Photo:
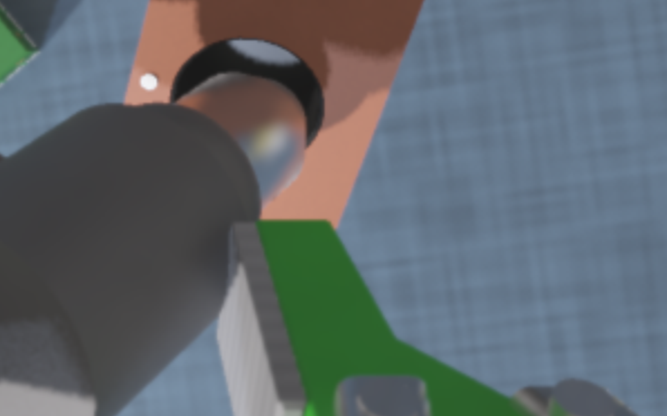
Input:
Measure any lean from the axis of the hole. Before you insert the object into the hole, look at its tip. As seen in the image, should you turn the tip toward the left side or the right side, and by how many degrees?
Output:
The left side, 24 degrees
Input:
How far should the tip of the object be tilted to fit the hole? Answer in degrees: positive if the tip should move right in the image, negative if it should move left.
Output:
-24°
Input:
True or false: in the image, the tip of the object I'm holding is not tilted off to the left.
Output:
True
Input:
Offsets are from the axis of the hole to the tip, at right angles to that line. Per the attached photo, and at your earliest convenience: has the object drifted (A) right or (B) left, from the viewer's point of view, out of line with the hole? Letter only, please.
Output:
A
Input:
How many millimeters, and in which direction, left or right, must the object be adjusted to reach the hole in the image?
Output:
2.9 mm, left
